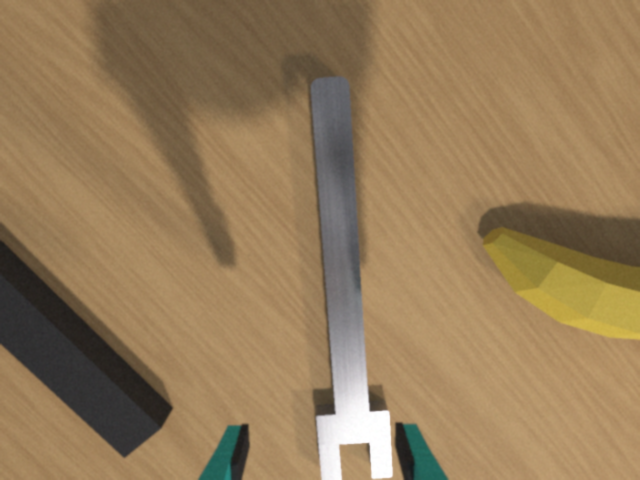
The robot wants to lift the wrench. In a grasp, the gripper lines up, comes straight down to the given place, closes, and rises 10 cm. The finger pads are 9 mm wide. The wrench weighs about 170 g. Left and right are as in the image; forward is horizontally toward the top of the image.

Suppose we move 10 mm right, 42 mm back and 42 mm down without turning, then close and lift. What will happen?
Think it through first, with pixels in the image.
Open fingertips: (292, 454) and (397, 453)
Their height above the table: 5 mm
Way in: clear.
The fingers overlap it by 3 mm from their tips.
Width at the pads: 30 mm
Once gripped, the pads press on it head-on.
Weight: about 170 g
Center of mass: (345, 312), 65 mm horizontally from the middle of where it's gripped
The pads can hold that.
Answer: It's held firmly, and lifts cleanly.
